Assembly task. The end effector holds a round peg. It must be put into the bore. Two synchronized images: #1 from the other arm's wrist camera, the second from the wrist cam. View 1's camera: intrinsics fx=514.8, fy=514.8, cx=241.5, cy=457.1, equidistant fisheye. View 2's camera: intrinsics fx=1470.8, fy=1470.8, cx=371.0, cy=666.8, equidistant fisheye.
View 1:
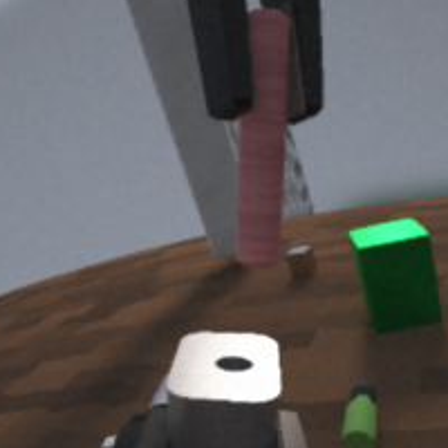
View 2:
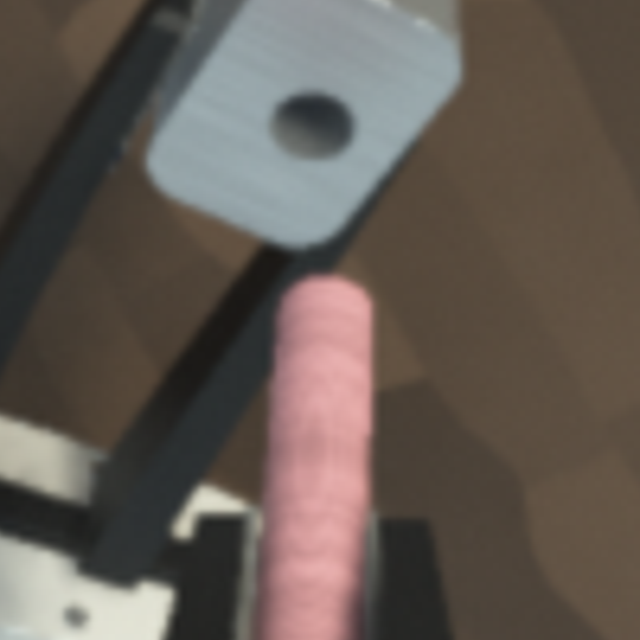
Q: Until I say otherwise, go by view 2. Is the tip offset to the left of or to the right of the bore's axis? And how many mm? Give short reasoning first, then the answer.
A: Tip at (326, 302), bore at (312, 127)
Gap along the axis ≈ 26.0 mm
Pushed straight in, it lands at (332, 156)
Its miss has a component of 21.4 px to the right
Scale that way ≈ 8.47 px/mm
Offset = 21.4 / 8.47 = 2.5 mm
So: 2.5 mm right
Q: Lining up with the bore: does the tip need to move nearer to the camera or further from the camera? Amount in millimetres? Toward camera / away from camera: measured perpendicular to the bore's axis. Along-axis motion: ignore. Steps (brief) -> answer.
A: View 2: tip at (326, 302), bore at (312, 127)
View 1: tip at (258, 266), bore at (234, 363)
Let g be the gap along the axis, d the offset away from view 2's camera, and s the offset to the right in view 2
s ≈ 2.5 mm
In view 2 it looks 18.7 mm out along the axis: 0.59 g + 0.81 d - 0.01 s = 18.7
In view 1 it looks 22.3 mm out along the axis: 0.9 g - 0.38 d + 0.2 s = 22.3
Solving: g = 26.0 mm, d = 4.2 mm
So: 4.2 mm nearer
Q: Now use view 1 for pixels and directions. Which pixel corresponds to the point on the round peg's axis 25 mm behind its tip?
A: (261, 155)
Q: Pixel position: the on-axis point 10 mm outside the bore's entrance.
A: (236, 326)
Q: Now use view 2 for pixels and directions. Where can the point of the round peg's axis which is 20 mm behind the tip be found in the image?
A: (319, 436)
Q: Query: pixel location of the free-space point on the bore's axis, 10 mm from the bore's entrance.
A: (309, 178)
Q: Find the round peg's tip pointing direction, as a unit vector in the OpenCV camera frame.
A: [0.02, -0.82, 0.57]
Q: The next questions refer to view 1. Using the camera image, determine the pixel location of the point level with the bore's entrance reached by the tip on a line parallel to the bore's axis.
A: (251, 369)
